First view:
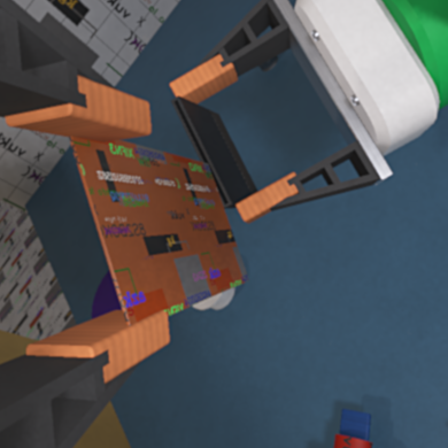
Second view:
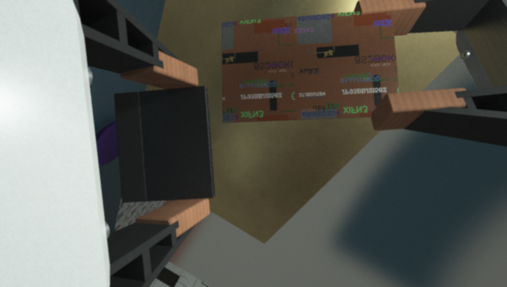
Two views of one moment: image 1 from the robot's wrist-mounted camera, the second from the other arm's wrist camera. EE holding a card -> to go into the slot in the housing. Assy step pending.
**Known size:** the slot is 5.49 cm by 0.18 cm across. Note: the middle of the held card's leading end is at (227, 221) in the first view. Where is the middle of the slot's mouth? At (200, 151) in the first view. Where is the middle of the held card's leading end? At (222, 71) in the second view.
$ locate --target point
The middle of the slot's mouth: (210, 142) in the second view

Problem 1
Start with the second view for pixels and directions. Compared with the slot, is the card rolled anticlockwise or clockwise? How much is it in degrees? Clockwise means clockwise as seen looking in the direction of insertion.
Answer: 7° clockwise
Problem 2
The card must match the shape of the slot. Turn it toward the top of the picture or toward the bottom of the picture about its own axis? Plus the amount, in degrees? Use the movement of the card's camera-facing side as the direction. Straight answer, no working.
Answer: 7° down
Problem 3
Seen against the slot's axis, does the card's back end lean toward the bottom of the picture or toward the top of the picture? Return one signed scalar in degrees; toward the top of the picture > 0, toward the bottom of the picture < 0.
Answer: -2
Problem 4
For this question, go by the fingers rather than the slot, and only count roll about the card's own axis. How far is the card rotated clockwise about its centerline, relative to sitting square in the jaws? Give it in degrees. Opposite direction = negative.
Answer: -16
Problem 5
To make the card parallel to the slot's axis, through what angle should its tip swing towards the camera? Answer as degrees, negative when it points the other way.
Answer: 1
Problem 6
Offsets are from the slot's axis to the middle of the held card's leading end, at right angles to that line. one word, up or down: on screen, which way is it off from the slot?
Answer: up
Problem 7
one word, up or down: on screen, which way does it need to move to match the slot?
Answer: down
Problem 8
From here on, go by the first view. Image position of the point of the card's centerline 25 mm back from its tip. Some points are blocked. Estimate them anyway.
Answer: (203, 222)
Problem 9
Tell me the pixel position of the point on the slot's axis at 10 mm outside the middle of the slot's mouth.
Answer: (190, 148)
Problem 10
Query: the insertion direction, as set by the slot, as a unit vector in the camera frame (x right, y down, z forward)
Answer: [0.33, -0.03, 0.94]
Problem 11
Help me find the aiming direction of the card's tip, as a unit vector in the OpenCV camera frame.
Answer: [0.34, 0.00, 0.94]
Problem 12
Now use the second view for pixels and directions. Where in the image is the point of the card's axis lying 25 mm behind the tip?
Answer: (270, 68)
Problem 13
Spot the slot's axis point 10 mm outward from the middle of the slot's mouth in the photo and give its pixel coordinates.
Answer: (229, 140)
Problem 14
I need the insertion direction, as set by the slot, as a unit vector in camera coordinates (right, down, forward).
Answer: [-1.00, 0.07, 0.07]
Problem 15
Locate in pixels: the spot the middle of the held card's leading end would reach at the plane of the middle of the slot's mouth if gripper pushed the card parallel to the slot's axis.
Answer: (205, 73)
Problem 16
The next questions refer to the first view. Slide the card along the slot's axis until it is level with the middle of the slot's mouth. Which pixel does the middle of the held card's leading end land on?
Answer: (234, 220)
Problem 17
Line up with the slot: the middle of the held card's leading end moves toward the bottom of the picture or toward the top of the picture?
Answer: Up
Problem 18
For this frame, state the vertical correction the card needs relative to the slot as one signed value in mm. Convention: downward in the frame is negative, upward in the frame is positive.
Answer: +31 mm
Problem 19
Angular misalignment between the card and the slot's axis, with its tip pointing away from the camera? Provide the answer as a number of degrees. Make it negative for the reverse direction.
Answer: 0
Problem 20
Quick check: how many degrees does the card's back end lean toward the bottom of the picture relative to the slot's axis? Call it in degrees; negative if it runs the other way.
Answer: -2
